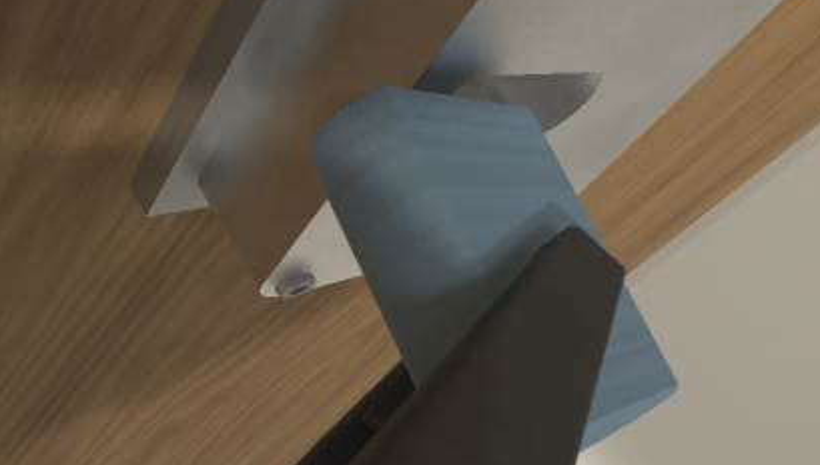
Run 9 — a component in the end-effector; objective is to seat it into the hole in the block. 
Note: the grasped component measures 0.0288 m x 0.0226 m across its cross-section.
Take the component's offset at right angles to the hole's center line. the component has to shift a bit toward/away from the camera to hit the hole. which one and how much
away, 11.8 mm
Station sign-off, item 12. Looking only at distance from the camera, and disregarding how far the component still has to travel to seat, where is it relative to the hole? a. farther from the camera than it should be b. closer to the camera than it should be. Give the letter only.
b
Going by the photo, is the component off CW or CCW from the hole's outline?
It's off 10° CW.
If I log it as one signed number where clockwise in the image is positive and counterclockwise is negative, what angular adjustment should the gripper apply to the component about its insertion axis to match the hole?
-10°
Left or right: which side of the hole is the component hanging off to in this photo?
left
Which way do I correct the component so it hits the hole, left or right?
right
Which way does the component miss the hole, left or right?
left
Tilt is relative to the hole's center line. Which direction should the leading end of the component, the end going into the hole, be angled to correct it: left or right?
left
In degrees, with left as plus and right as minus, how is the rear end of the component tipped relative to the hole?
+4°
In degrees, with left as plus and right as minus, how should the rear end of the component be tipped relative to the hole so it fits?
-4°
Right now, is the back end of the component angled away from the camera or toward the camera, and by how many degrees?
Toward the camera, 5 degrees
